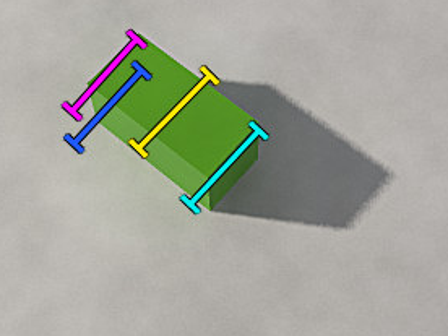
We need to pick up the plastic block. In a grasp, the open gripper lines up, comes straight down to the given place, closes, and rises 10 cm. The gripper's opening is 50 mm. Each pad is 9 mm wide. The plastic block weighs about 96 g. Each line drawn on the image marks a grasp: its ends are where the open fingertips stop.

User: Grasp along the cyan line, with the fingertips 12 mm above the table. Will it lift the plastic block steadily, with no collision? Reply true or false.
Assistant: true
